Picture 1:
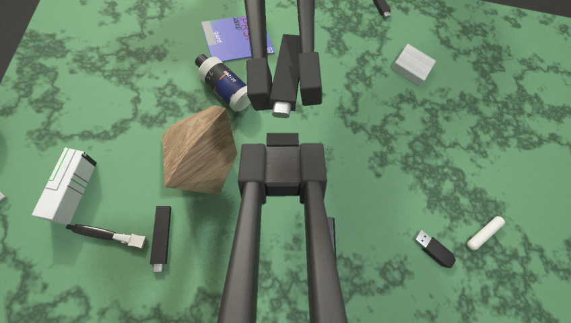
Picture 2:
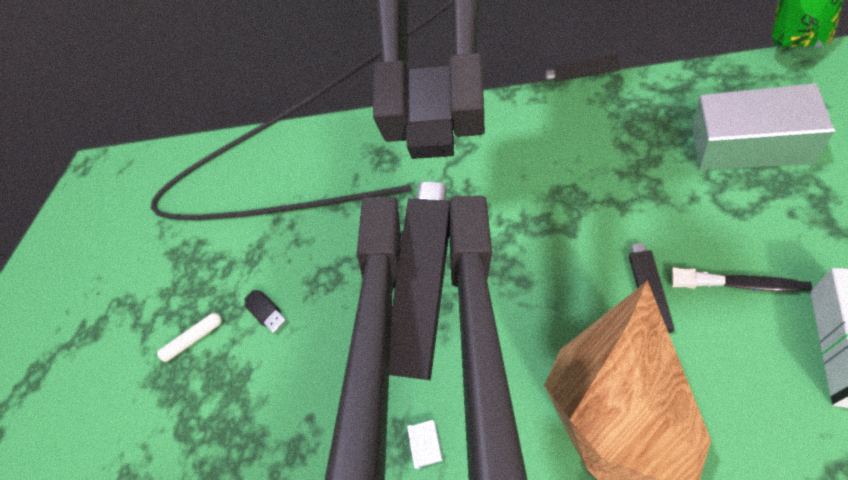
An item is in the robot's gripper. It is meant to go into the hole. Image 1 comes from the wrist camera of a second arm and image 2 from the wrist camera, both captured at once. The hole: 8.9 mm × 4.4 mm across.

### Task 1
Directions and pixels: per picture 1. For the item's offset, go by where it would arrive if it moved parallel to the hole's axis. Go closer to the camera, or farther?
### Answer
Farther.
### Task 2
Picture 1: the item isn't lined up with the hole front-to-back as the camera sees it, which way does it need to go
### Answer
back, away from the camera
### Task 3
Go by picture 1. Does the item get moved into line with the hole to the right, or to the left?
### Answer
right
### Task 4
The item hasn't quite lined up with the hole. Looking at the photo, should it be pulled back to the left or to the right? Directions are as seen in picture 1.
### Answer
It should be pulled back to the right.
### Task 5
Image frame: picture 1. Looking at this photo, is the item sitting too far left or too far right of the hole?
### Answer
It's sitting too far left.
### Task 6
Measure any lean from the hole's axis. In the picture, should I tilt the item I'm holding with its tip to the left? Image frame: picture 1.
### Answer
No
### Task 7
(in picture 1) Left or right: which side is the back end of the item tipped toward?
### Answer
Right
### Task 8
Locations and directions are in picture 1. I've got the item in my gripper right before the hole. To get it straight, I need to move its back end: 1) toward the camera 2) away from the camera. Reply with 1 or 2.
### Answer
2
